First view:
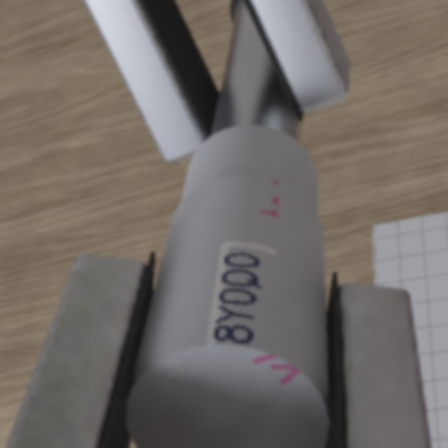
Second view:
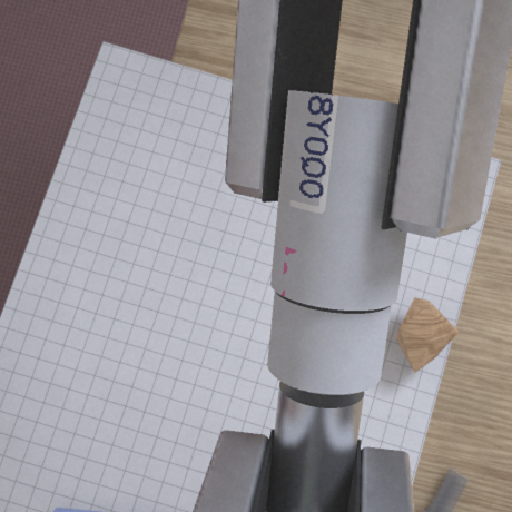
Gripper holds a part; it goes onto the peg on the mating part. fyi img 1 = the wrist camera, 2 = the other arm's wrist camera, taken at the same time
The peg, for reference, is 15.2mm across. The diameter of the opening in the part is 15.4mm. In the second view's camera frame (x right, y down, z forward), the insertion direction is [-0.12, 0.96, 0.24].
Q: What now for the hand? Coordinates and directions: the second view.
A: It's lined up and straight, so push it straight on.
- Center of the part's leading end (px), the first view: (252, 180)
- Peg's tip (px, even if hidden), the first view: (254, 168)
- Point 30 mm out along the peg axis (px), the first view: (240, 298)
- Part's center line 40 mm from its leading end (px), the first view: (231, 379)
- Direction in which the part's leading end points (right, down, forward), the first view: [0.05, -0.42, 0.91]
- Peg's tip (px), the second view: (322, 387)
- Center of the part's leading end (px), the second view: (324, 369)
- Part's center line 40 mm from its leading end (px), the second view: (352, 139)
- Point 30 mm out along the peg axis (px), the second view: (342, 221)
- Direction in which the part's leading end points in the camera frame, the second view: [-0.12, 0.96, 0.24]
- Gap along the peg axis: 3.5 mm
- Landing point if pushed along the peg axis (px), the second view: (322, 387)
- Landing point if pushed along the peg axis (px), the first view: (254, 168)
